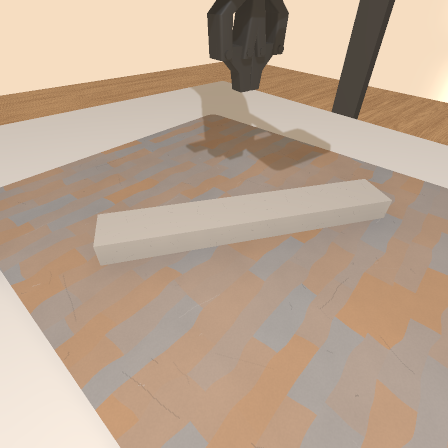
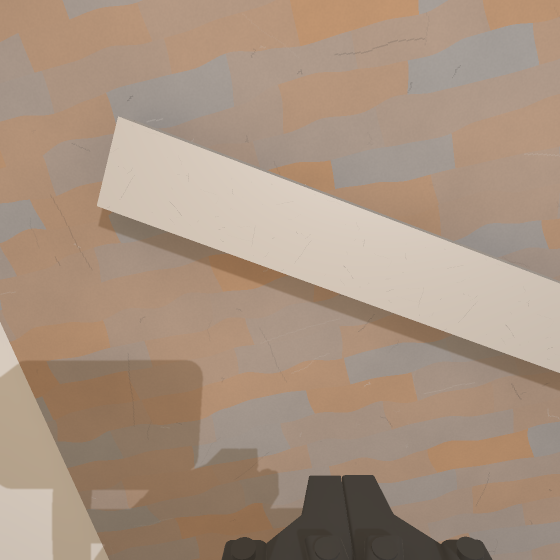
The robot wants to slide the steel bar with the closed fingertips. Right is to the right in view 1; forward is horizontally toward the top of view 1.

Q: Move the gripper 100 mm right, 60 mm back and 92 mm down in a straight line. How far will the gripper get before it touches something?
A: About 102 mm
